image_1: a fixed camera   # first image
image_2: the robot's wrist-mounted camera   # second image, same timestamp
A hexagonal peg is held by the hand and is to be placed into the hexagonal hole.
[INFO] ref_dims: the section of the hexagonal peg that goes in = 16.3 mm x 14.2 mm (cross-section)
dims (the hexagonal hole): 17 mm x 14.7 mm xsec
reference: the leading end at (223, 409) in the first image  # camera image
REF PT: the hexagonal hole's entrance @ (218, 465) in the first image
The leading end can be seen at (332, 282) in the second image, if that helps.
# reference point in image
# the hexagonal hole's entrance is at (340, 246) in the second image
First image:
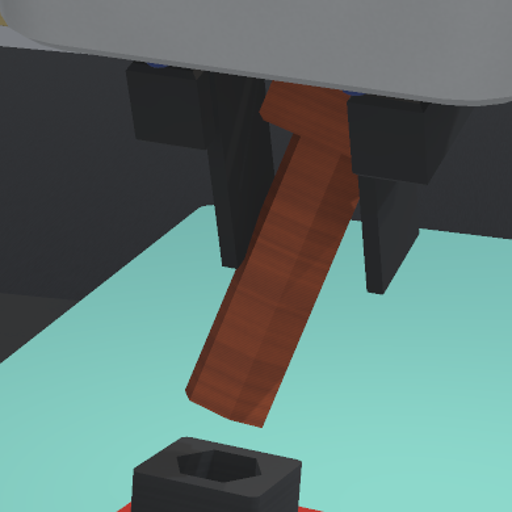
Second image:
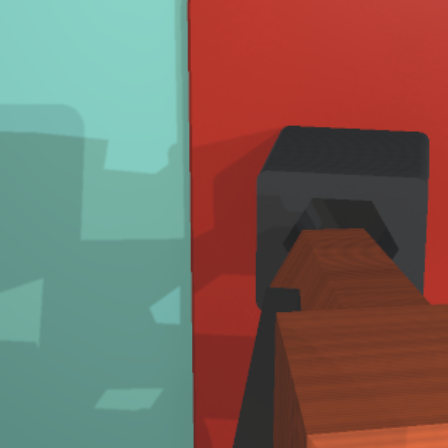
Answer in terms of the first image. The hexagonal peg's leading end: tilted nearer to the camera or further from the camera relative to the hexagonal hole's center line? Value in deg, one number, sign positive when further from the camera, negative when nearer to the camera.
-8.7
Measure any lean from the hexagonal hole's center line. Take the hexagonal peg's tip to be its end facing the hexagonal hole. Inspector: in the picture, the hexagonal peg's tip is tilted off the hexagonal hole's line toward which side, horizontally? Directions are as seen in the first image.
Left
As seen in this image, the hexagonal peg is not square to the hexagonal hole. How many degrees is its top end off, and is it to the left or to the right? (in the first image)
18.7 degrees, to the right
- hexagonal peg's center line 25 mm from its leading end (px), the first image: (276, 281)
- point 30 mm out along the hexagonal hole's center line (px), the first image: (230, 306)
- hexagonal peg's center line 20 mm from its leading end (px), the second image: (356, 328)
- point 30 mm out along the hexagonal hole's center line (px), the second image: (312, 372)
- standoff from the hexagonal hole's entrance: 10.7 mm
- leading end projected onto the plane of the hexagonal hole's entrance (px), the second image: (340, 245)
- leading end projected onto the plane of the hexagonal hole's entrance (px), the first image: (219, 465)
